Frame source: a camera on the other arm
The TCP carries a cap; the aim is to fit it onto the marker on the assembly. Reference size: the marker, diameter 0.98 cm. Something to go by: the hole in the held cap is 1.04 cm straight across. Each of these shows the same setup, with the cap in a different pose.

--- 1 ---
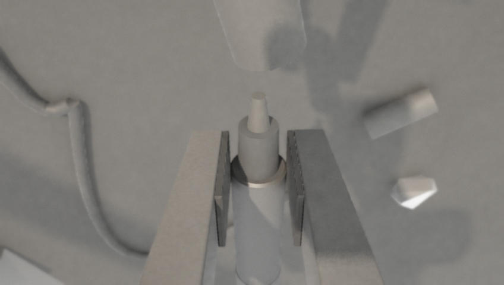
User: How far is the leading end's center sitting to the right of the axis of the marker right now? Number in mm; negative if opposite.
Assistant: 2.0
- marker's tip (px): (258, 95)
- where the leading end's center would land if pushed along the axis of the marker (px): (268, 99)

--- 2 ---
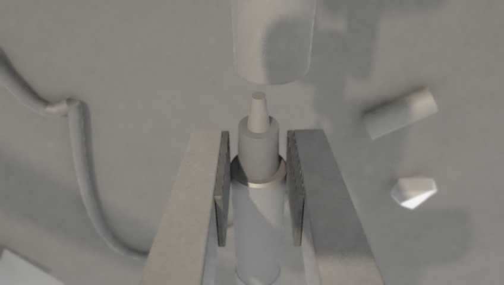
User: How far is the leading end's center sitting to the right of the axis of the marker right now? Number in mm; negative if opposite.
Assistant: 2.4
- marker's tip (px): (258, 95)
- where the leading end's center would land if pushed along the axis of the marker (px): (270, 104)

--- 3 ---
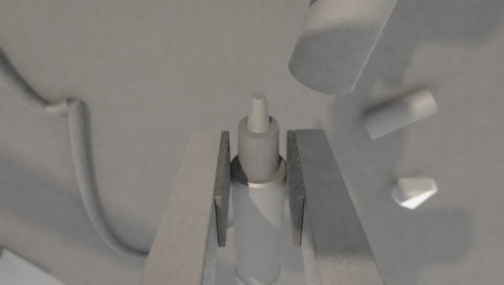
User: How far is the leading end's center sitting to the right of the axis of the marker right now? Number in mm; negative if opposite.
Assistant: 12.0
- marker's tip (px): (258, 95)
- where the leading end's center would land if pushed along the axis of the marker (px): (318, 94)

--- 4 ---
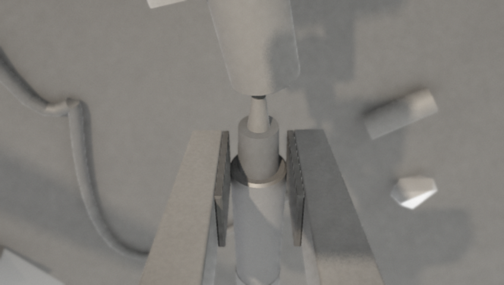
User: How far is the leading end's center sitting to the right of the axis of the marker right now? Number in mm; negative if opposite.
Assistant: 1.3
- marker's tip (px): (258, 95)
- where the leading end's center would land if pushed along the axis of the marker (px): (265, 97)

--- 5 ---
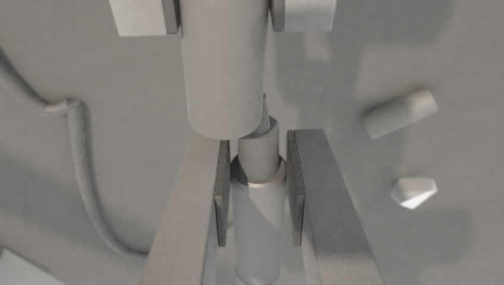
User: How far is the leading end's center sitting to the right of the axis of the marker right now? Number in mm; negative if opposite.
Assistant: -6.6
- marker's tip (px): (258, 95)
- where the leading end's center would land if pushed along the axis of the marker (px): (225, 119)

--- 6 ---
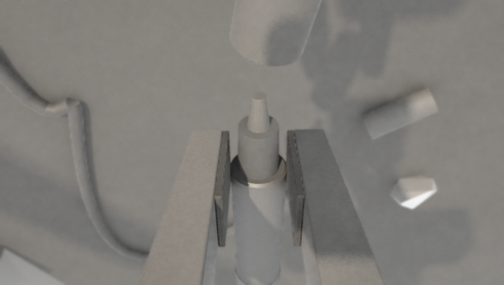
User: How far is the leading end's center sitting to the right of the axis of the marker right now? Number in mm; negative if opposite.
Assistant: 1.4
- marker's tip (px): (258, 95)
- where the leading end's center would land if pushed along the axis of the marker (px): (265, 98)

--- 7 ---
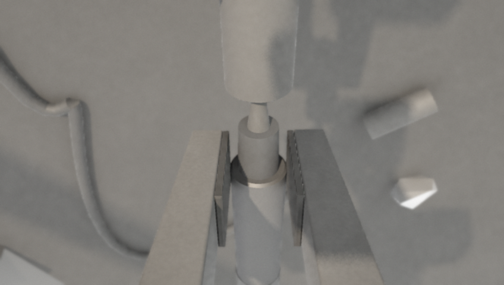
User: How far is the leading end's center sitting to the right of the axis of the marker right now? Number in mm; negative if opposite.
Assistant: 0.0
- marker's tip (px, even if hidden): (258, 95)
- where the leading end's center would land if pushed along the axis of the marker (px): (258, 95)

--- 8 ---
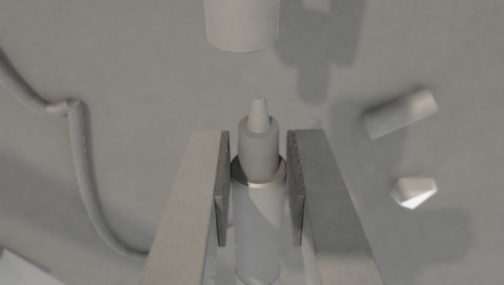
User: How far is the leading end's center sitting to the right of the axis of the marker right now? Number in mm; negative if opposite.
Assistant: -3.0
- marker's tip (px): (258, 95)
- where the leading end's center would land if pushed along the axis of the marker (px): (243, 85)
